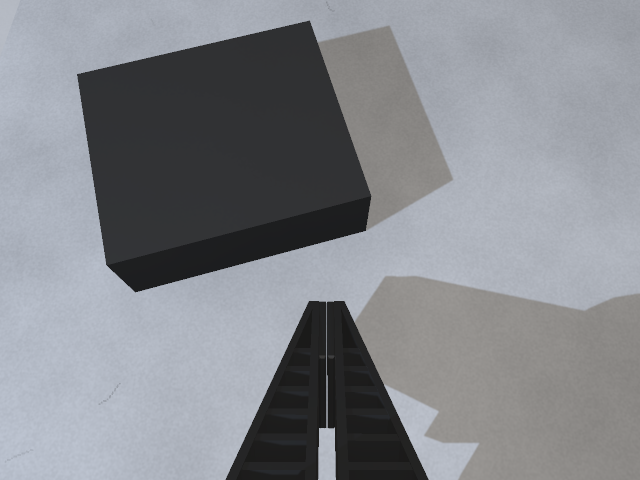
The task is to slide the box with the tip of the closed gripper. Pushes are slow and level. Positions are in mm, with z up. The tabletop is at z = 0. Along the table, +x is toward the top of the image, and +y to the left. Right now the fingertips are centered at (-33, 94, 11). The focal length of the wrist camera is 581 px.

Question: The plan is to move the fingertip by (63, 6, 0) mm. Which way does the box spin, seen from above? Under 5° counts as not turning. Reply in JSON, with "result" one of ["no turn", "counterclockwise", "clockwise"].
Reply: {"result": "counterclockwise"}

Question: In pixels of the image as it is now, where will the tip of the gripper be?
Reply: (305, 105)

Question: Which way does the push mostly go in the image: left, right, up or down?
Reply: up

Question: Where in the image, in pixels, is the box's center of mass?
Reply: (224, 154)

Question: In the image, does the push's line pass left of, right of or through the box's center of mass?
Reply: Right of it

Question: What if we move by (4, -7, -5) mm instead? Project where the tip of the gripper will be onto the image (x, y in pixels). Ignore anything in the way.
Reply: (354, 322)

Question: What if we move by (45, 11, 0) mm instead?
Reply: (282, 164)
